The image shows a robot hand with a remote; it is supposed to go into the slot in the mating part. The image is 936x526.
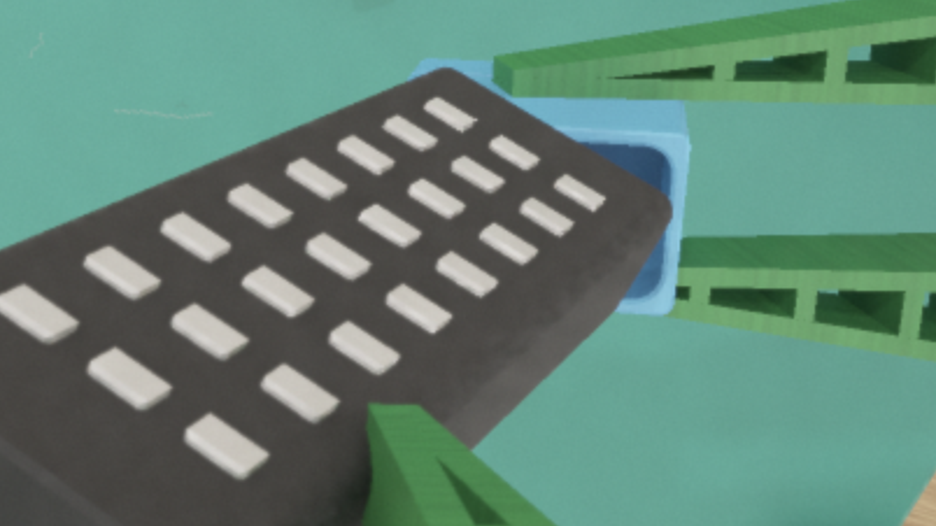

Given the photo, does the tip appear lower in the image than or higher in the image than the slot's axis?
higher
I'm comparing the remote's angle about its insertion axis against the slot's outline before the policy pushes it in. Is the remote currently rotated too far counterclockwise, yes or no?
No.
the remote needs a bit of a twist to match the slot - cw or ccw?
ccw
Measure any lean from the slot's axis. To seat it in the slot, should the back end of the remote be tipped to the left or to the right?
right
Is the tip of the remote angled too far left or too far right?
Too far right
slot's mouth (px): x=521, y=216
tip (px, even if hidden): x=523, y=191
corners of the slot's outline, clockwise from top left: x=385, y=131, x=675, y=148, x=659, y=302, x=377, y=280
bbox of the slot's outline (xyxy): [377, 131, 675, 302]
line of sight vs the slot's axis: 13.5°
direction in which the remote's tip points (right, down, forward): [0.49, -0.27, 0.83]
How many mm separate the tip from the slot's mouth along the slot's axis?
Can't tell exactly when looking along the axis: probably 0 to 13 mm. A look from the side would help.
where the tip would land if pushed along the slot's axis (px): x=527, y=173
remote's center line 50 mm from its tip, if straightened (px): x=491, y=306
